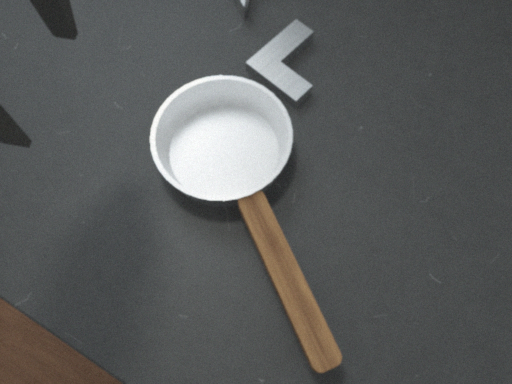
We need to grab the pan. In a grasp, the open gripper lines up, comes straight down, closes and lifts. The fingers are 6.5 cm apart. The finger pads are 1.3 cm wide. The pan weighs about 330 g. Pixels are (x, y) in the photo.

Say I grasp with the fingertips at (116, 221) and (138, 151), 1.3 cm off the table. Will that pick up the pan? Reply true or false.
false
